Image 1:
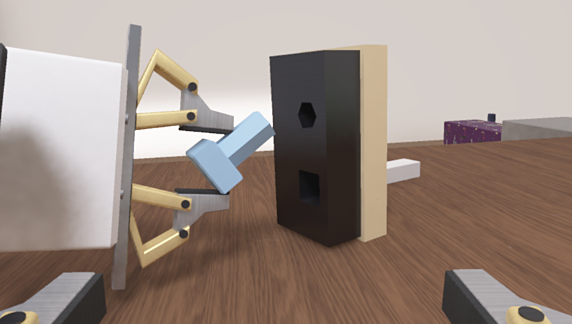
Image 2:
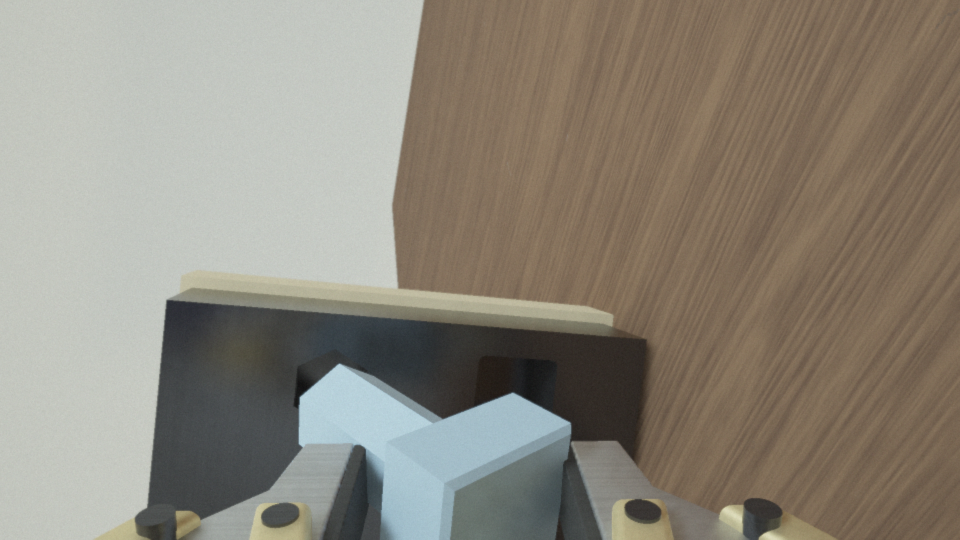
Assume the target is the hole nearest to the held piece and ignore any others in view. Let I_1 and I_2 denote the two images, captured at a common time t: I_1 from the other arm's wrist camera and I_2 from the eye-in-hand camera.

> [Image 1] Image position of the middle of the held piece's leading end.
(264, 122)

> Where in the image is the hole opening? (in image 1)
(306, 115)

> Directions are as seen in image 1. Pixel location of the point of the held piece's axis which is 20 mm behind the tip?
(237, 144)

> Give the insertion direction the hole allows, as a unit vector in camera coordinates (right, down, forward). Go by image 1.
[0.82, -0.15, 0.56]

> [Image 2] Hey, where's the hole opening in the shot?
(331, 388)

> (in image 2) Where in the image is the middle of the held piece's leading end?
(337, 408)

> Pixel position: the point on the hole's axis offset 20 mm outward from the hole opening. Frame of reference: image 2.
(331, 412)

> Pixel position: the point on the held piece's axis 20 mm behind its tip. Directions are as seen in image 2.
(403, 456)

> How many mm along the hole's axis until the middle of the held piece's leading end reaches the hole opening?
34 mm

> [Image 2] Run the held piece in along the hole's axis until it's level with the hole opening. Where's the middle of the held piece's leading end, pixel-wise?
(335, 369)

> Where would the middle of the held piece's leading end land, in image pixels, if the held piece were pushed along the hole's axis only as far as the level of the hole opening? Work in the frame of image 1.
(311, 117)

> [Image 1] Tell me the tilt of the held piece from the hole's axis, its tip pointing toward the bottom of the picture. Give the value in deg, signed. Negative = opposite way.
-32

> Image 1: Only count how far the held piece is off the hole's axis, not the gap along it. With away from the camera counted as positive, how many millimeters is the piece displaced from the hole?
-5 mm

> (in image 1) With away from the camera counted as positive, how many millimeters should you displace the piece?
5 mm

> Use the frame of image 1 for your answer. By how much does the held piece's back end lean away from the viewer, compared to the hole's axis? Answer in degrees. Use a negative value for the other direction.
+14

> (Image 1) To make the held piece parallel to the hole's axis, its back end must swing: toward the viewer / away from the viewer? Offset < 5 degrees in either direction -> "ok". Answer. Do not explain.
toward

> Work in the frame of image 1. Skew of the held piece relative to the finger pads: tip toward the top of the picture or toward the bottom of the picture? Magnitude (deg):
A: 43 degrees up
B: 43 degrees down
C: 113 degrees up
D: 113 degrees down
A

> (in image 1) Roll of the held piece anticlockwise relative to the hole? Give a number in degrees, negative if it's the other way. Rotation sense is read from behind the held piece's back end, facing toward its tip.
+8

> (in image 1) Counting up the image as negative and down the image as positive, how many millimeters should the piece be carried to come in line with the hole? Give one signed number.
-1 mm

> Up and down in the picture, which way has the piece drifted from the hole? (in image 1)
Down

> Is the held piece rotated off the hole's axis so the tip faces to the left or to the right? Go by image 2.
left

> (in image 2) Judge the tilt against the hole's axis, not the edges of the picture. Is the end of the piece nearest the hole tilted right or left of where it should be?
left

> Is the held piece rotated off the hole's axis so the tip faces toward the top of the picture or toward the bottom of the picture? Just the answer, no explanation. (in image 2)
up

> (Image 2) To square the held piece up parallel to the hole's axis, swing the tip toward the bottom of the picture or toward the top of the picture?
down
